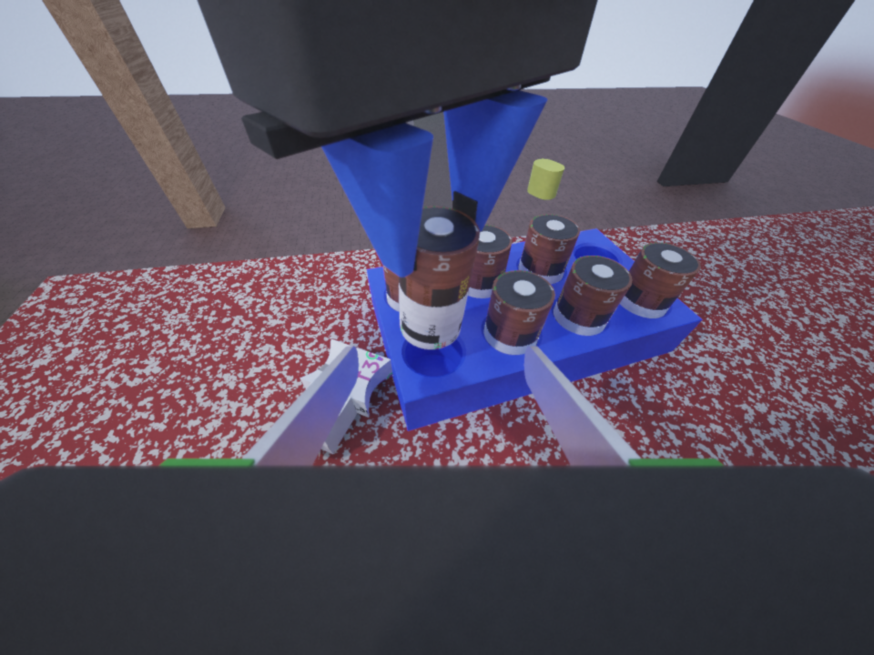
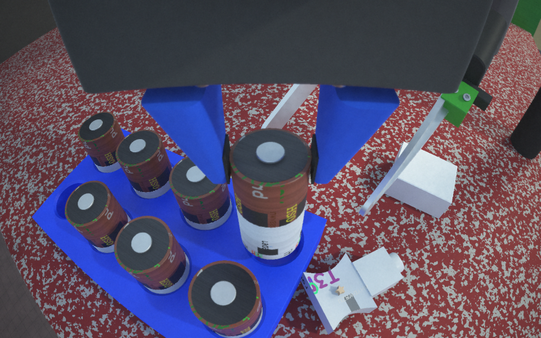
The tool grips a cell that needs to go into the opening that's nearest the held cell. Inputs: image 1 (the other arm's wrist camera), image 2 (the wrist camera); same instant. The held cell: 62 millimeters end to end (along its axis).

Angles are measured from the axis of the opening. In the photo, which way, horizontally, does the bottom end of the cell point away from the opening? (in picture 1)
Left

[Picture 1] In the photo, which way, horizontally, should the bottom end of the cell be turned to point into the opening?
Right

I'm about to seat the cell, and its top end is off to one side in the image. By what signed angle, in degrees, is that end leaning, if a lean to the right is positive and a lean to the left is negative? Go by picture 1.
3°

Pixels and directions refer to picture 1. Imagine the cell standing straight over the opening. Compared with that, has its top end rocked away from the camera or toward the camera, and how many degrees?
Toward the camera, 3 degrees.

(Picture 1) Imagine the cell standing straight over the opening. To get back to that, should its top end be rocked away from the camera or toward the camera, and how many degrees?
Away from the camera, 3 degrees.

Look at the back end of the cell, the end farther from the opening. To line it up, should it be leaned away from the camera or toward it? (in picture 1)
Away

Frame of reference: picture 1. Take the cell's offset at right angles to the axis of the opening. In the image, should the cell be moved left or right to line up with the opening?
Right

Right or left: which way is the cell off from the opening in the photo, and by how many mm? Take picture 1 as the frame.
Left, 2 mm

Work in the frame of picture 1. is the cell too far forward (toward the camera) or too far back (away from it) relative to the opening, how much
too far back, 4 mm
